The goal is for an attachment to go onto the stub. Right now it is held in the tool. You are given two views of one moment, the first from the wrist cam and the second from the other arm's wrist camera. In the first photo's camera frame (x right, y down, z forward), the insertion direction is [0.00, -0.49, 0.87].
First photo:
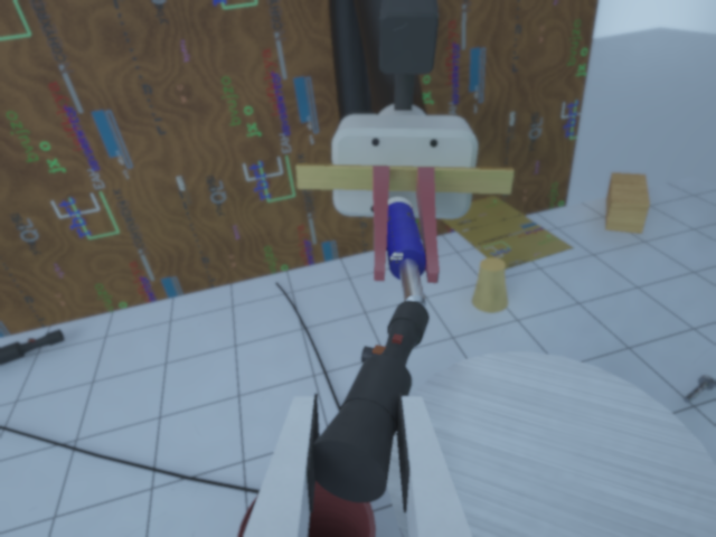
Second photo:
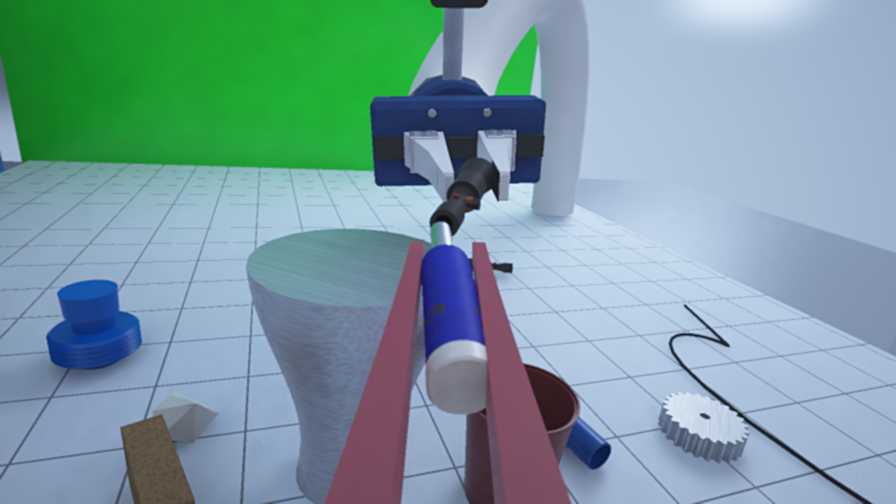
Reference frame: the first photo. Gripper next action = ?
Swing the attachment's tail end 18.3 degrees to the right and 4.6 degrees further from the camera, pivoting on its leading end. Shift the attachment 1.7 mm to the right. Then slide it straight on.
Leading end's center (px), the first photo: [412, 315]
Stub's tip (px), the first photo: [415, 306]
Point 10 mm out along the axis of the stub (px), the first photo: [419, 323]
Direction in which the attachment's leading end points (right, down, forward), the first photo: [0.32, -0.45, 0.83]
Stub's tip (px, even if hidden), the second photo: [439, 230]
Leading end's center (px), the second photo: [443, 224]
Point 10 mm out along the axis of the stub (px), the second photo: [438, 220]
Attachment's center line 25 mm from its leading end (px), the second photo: [458, 202]
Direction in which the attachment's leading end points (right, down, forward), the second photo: [-0.25, 0.42, -0.87]
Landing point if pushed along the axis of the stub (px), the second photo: [444, 229]
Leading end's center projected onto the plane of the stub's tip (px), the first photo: [410, 306]
